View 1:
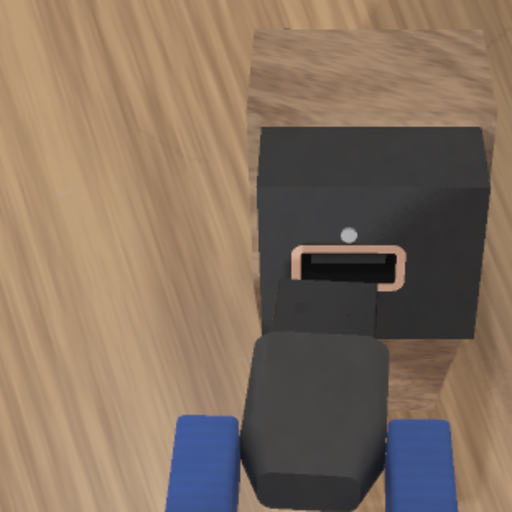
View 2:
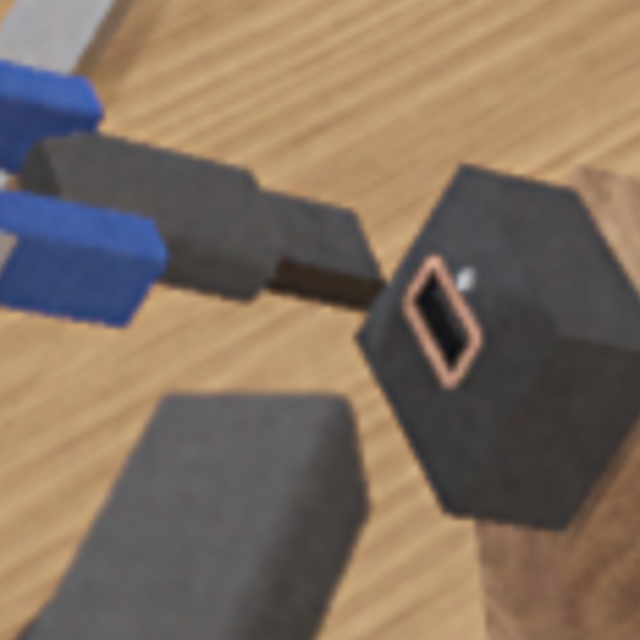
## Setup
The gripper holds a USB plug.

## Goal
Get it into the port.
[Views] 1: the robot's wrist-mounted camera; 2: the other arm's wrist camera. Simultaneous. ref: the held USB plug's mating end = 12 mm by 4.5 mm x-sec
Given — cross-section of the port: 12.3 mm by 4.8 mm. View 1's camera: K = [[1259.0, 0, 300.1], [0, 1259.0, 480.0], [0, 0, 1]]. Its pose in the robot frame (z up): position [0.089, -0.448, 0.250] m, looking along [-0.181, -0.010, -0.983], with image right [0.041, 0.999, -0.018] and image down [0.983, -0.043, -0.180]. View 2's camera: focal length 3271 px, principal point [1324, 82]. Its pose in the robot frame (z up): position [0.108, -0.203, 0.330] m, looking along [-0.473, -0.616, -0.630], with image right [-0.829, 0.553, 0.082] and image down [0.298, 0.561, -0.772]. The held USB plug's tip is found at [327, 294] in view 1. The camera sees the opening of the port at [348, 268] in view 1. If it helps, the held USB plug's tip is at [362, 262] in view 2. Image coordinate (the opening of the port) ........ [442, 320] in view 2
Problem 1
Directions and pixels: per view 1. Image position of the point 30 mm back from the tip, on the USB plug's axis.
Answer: [310, 469]
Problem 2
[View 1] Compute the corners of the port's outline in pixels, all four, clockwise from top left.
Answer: [300, 252], [396, 252], [395, 283], [300, 283]
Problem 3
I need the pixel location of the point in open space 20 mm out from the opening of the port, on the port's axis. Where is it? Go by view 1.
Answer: [349, 369]
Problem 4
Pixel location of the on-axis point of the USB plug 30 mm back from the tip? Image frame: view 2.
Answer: [74, 196]
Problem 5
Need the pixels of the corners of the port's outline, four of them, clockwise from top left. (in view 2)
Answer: [433, 265], [474, 340], [451, 376], [410, 301]
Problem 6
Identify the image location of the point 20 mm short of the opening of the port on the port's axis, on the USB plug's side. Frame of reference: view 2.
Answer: [265, 287]
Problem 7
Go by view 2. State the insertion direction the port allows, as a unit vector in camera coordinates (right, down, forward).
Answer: [0.66, 0.21, 0.72]
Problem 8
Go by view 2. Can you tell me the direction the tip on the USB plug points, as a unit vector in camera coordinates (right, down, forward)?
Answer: [0.69, 0.24, 0.68]
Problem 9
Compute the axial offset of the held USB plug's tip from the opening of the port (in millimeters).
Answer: 10 mm
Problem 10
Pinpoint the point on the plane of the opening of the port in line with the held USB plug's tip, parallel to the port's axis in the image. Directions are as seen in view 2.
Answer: [449, 279]
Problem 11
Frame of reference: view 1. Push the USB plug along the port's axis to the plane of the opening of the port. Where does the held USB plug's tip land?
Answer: [328, 246]
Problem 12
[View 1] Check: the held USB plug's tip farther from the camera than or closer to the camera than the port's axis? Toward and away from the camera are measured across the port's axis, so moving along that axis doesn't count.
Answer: Closer
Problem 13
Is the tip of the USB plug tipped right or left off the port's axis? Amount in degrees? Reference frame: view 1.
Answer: Right, 3.2 deg
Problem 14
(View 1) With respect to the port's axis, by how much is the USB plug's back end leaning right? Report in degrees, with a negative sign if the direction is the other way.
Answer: -3.2
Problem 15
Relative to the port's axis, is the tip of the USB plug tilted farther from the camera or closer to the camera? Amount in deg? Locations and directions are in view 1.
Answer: Closer, 0.1 deg
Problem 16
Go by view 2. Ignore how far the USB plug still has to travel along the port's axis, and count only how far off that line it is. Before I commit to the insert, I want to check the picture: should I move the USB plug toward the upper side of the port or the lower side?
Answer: Move it toward the lower side in the picture.
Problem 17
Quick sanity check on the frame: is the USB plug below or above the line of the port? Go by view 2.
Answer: Above
